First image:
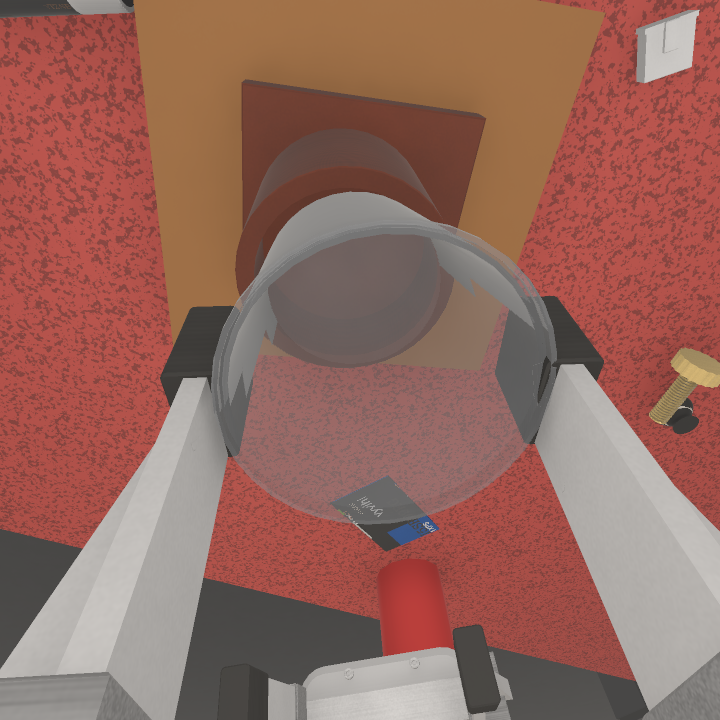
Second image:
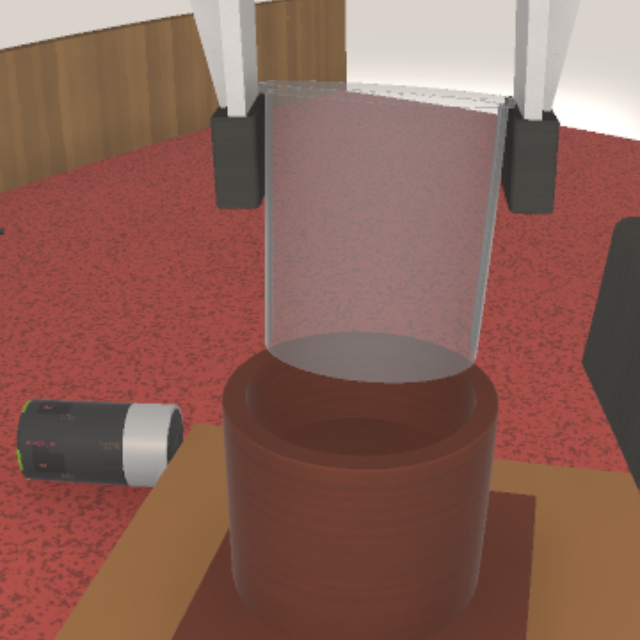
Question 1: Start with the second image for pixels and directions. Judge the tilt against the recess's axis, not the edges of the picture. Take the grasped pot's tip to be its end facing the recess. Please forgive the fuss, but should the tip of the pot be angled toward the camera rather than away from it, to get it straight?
No
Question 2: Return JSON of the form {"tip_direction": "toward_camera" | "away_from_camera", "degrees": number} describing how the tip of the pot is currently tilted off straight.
{"tip_direction": "toward_camera", "degrees": 9}
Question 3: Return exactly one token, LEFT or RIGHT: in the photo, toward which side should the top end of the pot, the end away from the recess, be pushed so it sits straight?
LEFT
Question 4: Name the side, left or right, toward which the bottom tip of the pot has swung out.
left
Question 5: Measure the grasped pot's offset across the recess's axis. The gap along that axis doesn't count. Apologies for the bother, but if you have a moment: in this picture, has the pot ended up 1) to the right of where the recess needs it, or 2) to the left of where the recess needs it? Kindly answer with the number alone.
1
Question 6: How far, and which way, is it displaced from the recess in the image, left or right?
2.3 mm right
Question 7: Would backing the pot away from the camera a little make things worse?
Yes
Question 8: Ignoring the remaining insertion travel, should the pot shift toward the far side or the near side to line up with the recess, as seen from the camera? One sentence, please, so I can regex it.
It should shift toward the near side.
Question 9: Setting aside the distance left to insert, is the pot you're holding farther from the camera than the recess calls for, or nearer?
Farther
